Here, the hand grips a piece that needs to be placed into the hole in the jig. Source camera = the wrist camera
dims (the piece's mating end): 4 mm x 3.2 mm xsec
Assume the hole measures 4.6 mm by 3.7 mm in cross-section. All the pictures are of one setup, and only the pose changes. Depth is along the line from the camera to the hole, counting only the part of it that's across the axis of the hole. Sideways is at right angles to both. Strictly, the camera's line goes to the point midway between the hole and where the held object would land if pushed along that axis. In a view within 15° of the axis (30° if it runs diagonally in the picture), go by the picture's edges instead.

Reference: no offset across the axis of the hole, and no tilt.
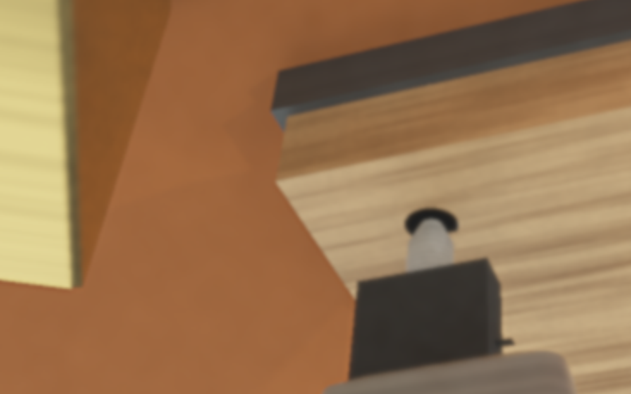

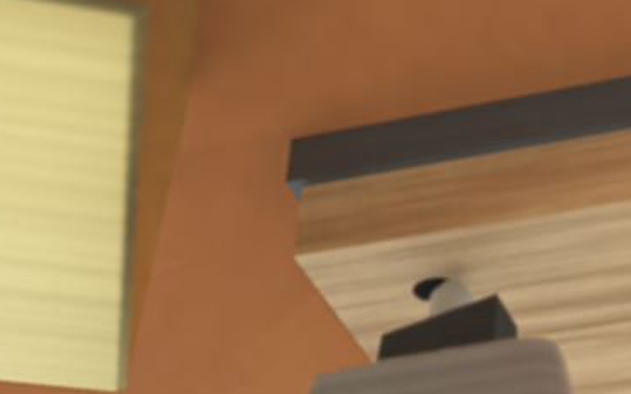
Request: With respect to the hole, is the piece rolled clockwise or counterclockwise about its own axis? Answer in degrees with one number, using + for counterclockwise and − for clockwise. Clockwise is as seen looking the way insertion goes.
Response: 12
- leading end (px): (454, 286)

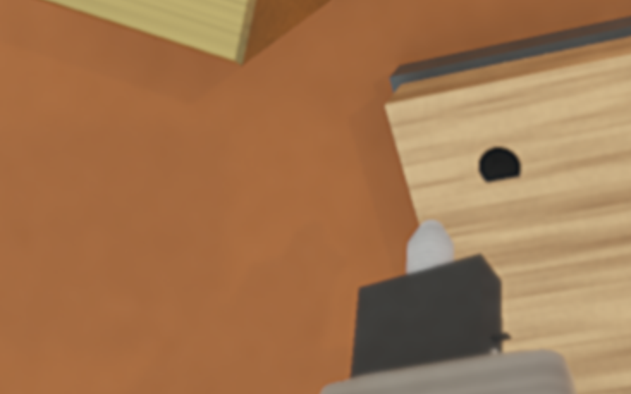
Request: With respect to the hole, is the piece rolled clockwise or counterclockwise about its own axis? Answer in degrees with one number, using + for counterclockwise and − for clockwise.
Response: 8
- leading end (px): (431, 226)
